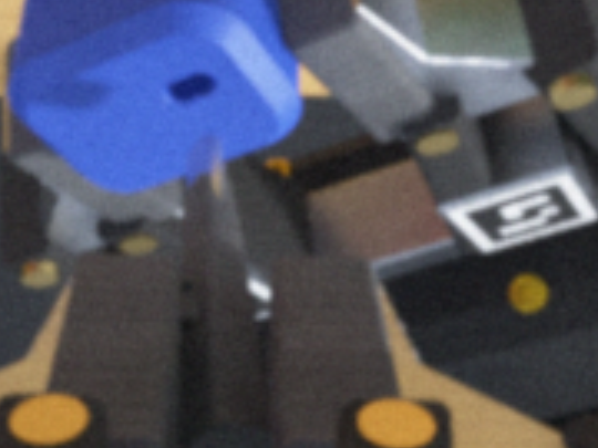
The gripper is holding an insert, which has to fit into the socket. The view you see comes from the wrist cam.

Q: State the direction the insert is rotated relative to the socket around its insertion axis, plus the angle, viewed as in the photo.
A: counterclockwise, 31°

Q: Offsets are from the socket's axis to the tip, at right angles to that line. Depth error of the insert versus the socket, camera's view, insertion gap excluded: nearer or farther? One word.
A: farther

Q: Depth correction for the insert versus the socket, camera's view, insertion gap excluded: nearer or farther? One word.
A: nearer

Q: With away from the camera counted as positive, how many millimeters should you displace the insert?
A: -2.3 mm

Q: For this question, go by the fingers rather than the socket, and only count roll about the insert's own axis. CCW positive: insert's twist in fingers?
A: -28°

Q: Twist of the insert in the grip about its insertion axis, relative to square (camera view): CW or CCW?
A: CW

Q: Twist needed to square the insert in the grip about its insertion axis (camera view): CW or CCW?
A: CCW

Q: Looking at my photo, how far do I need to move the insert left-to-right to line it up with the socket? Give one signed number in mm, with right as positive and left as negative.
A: -1.4 mm

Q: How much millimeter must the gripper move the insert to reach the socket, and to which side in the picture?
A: 1.4 mm to the left

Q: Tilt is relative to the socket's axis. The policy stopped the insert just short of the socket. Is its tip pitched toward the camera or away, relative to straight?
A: Its tip is pitched away from the camera.

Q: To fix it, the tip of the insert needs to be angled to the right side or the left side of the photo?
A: It needs to be angled to the right side.

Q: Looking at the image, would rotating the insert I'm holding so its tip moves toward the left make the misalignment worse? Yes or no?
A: Yes
